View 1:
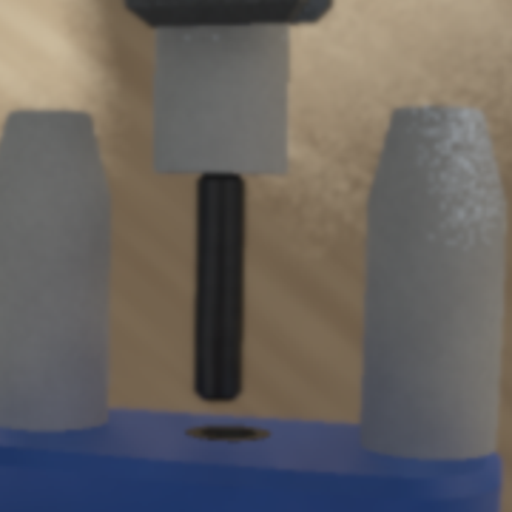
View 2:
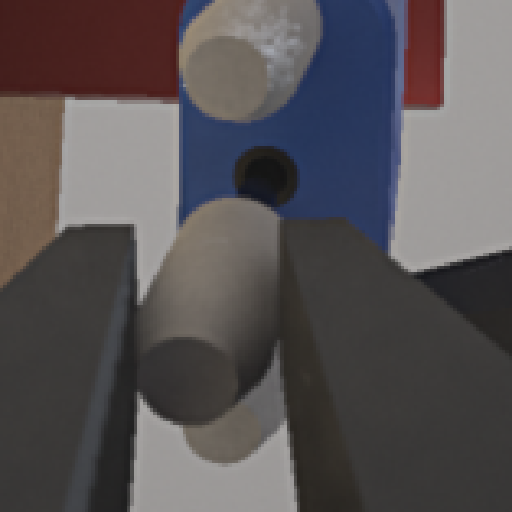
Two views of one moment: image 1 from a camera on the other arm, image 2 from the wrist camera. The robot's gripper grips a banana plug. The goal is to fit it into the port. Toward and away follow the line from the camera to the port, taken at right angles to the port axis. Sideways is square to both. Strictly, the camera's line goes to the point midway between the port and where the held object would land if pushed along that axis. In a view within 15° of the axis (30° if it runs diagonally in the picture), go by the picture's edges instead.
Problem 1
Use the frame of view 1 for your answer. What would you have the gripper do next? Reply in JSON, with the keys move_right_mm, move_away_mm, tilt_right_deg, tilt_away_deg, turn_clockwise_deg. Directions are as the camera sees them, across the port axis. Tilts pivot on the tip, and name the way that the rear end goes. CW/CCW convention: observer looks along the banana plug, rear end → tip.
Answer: {"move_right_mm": 0.9, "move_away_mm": -0.7, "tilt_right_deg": 0, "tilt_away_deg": 2, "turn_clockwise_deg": 0}
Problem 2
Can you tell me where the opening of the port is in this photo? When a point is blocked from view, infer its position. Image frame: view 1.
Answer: (228, 433)
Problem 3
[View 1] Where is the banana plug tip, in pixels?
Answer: (217, 399)
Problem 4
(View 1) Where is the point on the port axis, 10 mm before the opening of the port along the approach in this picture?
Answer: (231, 308)
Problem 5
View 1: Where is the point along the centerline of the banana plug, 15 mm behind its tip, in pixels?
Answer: (220, 211)
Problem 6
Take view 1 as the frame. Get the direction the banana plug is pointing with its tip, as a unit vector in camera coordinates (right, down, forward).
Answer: [-0.01, 0.99, 0.12]
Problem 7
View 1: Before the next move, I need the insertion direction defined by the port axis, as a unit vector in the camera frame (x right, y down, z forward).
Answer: [-0.02, 1.00, 0.09]
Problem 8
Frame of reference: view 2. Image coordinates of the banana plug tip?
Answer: (257, 194)
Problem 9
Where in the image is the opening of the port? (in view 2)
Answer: (265, 177)
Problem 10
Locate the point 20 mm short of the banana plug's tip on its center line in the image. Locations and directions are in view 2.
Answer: (232, 263)
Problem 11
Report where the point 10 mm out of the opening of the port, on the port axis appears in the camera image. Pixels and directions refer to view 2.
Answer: (251, 207)
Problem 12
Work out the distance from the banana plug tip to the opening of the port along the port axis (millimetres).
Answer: 2.6
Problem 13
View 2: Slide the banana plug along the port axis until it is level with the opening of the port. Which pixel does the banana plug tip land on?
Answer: (261, 186)
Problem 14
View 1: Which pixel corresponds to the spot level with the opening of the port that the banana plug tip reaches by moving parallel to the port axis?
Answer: (217, 431)
